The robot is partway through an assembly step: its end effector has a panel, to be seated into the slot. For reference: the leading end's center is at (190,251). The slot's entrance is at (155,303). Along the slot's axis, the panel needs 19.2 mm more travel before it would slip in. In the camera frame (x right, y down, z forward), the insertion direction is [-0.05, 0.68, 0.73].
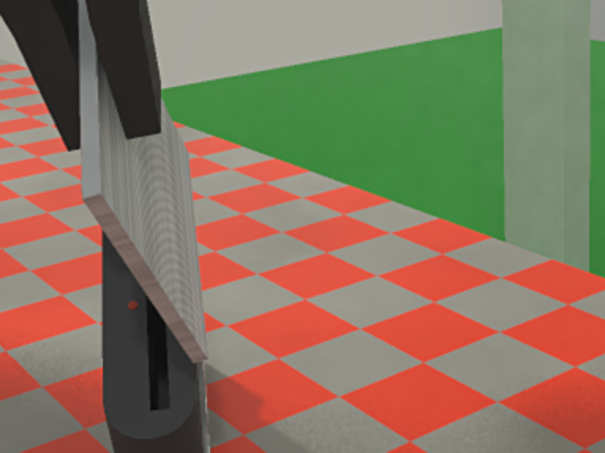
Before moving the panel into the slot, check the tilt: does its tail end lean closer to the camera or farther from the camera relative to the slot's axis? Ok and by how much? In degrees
closer, 4°
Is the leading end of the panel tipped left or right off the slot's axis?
right
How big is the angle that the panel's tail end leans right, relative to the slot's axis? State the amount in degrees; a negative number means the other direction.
-13
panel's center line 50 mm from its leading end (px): (108,105)
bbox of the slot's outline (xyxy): [142, 210, 170, 411]
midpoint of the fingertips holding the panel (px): (116,114)
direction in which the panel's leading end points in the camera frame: [0.16, 0.59, 0.79]
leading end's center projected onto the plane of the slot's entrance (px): (195,302)
